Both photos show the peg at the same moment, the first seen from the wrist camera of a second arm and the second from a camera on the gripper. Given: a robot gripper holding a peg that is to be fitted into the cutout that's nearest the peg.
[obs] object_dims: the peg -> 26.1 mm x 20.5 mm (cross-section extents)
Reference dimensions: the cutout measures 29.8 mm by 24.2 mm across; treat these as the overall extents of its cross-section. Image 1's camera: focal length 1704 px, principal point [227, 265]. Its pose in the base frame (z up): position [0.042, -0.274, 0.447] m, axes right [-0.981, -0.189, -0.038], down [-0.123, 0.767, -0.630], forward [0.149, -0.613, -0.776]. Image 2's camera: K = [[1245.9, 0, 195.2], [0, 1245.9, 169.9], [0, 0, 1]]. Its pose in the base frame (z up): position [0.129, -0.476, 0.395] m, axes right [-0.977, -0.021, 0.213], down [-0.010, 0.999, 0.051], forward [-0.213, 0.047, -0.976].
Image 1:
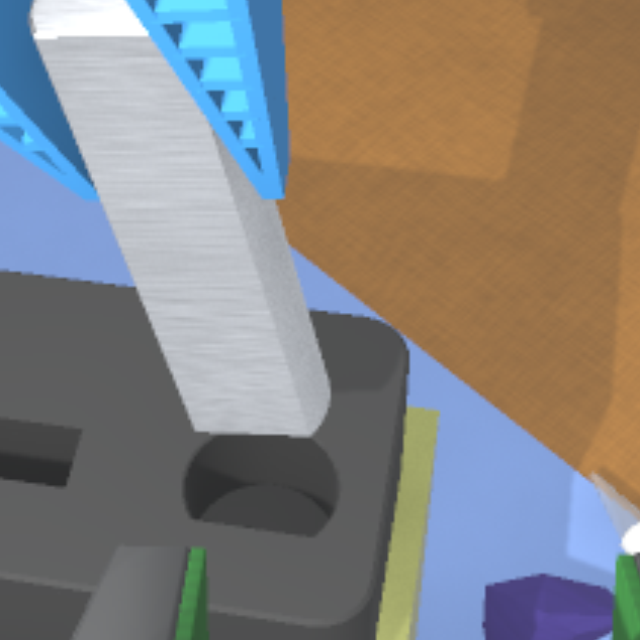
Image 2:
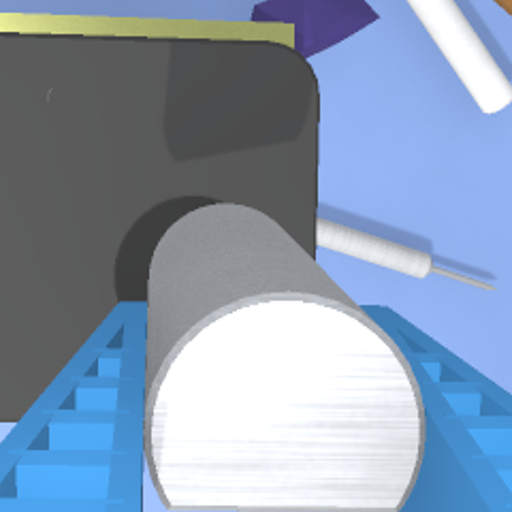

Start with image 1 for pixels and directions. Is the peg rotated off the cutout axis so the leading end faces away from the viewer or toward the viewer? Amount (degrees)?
1.8° toward
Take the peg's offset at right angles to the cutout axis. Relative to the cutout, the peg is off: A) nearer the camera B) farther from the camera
B
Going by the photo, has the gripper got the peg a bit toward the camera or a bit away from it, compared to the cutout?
A bit away from the camera, 2.3 mm.
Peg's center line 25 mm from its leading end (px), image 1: [231, 319]
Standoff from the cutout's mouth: 24.9 mm
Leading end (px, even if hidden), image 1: [260, 402]
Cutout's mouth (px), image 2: [193, 273]
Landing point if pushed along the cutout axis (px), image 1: [263, 474]
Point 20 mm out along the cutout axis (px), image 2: [217, 289]
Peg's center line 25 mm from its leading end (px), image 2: [234, 302]
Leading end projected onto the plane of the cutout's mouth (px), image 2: [194, 261]
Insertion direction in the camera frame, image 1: [0.04, 0.63, 0.78]
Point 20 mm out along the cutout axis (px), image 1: [258, 428]
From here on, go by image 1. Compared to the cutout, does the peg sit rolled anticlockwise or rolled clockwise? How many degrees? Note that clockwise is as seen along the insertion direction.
0.0°
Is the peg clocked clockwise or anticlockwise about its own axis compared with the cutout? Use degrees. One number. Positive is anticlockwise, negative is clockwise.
0.0
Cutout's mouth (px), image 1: [261, 485]
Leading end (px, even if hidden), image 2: [225, 279]
